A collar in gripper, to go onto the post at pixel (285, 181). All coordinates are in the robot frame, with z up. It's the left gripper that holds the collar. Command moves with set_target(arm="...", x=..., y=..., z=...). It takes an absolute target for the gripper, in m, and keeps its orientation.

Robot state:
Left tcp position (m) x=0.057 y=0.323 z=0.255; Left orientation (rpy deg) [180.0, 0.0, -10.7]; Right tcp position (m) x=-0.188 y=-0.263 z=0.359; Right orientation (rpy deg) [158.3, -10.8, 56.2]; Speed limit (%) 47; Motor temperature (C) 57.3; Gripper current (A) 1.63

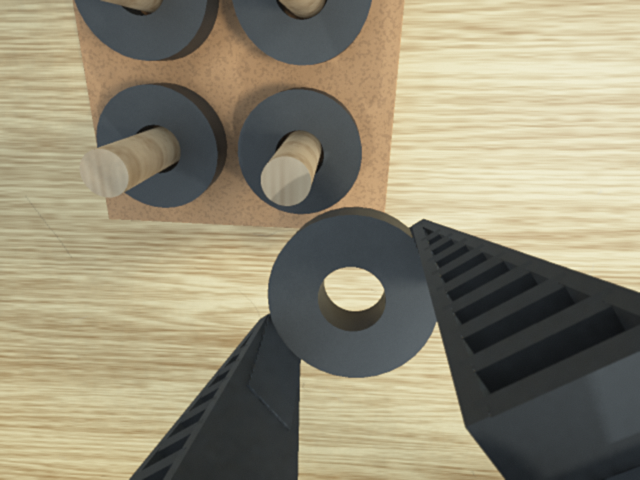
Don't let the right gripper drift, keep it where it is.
set_target(arm="right", x=-0.188, y=-0.263, z=0.359)
